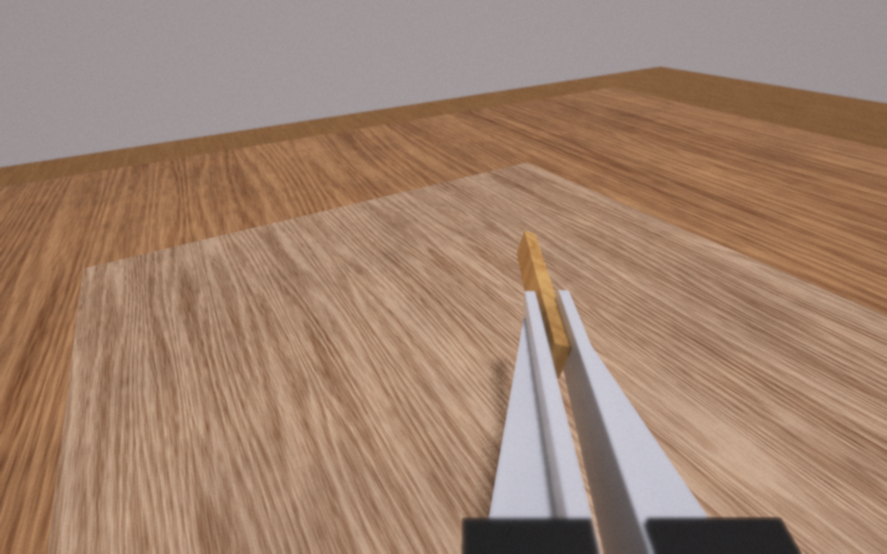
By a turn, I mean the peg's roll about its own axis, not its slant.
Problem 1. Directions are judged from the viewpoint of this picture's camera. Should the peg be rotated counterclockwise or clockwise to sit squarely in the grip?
counterclockwise
